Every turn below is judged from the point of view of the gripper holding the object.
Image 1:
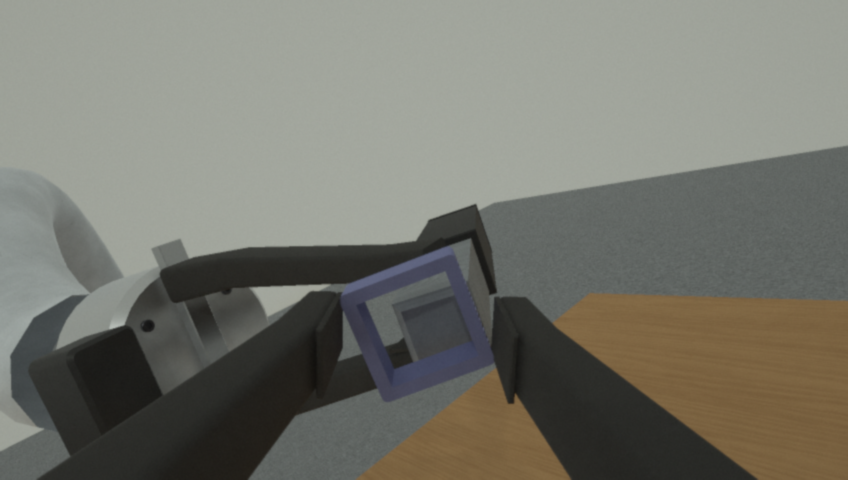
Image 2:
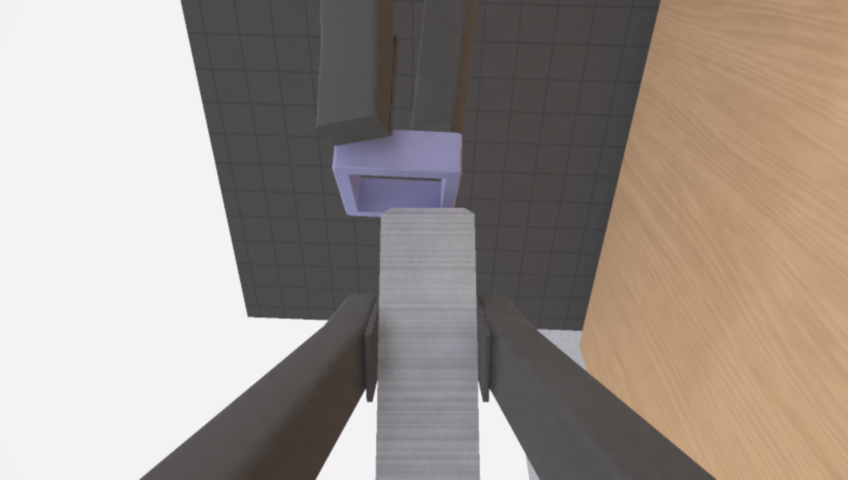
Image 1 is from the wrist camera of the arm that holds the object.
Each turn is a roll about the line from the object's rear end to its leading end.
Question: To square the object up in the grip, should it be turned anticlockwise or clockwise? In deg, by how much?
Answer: 23° clockwise
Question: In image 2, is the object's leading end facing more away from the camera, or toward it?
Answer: toward
